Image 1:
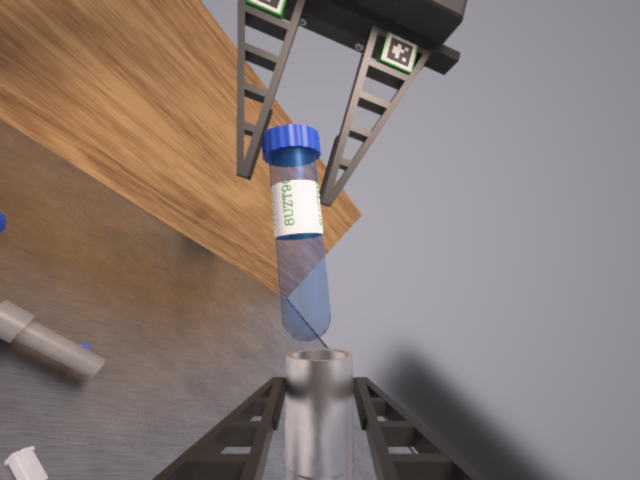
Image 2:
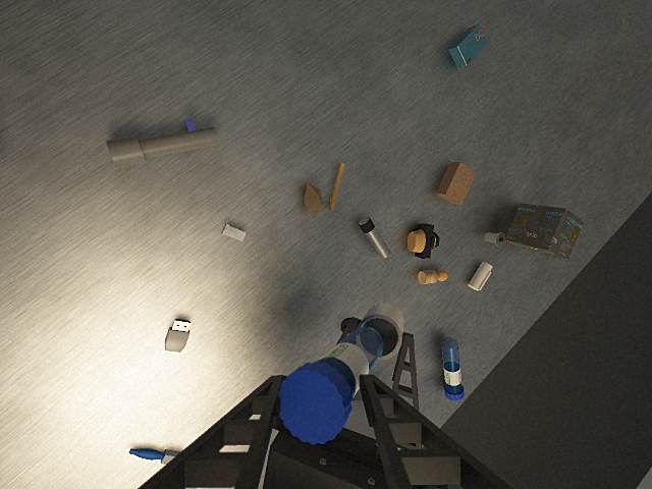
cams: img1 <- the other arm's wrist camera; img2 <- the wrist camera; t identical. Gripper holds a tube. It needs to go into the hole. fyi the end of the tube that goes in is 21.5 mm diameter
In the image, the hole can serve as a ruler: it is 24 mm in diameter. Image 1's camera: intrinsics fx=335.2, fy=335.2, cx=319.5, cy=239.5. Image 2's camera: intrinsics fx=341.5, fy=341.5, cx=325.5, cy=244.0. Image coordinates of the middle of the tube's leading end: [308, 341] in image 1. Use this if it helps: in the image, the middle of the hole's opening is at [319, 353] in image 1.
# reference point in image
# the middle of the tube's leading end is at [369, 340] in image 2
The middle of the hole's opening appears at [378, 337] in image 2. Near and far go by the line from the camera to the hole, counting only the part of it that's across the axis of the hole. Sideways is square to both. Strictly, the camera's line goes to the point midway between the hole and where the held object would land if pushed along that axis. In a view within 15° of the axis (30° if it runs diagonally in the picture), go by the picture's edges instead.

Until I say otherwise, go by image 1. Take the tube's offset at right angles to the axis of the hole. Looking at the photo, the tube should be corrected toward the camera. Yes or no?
No
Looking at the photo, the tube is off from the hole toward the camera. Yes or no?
Yes
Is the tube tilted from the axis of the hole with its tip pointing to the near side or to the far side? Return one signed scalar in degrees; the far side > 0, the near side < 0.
+1
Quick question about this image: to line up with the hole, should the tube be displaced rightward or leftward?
It should be displaced rightward.
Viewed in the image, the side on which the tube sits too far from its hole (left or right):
Left
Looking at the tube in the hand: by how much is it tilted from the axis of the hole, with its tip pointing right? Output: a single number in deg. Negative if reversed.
+6
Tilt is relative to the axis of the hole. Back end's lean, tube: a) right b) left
b
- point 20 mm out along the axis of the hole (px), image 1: [319, 307]
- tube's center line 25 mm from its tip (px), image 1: [303, 283]
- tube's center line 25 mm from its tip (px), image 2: [358, 352]
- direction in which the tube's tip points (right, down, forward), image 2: [0.35, 0.00, 0.94]
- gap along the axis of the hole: 5.7 mm
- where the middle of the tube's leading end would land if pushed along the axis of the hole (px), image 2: [370, 338]
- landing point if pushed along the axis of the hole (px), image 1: [308, 354]
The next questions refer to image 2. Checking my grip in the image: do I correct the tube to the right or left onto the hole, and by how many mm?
Right, 4.3 mm
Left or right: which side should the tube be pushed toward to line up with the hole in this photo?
right
